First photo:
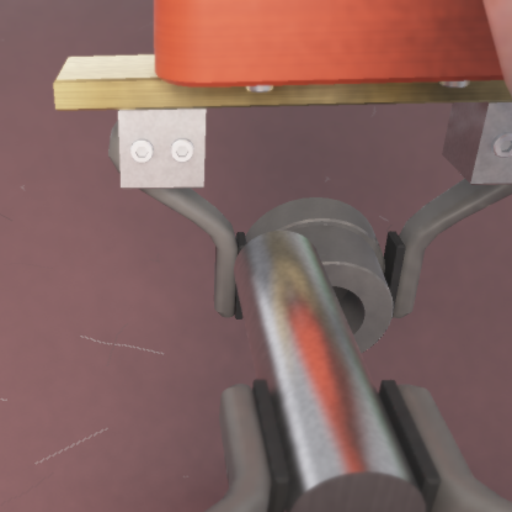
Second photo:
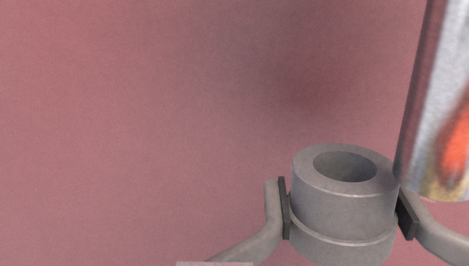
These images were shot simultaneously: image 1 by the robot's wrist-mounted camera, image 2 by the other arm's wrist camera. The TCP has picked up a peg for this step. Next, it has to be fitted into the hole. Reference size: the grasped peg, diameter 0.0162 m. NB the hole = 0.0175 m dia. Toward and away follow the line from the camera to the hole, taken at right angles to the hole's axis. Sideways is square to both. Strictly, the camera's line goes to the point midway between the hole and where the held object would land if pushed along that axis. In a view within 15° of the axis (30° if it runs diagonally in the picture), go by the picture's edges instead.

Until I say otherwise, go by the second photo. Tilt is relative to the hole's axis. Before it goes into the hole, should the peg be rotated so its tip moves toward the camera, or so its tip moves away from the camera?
It should be rotated so its tip moves toward the camera.

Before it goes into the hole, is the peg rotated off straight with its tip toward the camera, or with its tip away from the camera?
It's rotated with its tip away from the camera.

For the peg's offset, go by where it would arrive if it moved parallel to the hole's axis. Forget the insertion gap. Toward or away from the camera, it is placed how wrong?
Too much toward the camera

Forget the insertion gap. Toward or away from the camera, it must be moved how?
Away from the camera

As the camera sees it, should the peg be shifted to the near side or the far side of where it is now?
the far side

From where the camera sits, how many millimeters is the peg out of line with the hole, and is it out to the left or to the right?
19.9 mm, to the right
